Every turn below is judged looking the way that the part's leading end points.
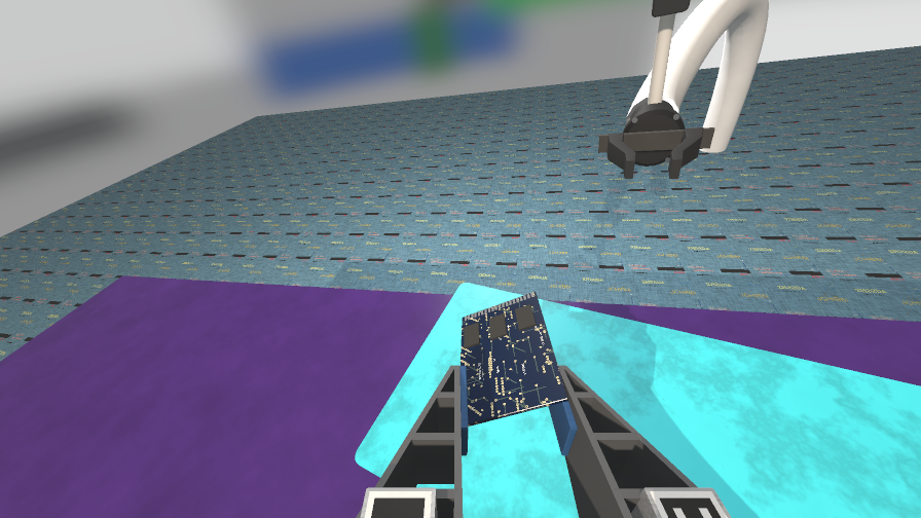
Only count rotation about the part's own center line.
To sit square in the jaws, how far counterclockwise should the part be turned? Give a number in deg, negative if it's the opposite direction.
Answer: -27
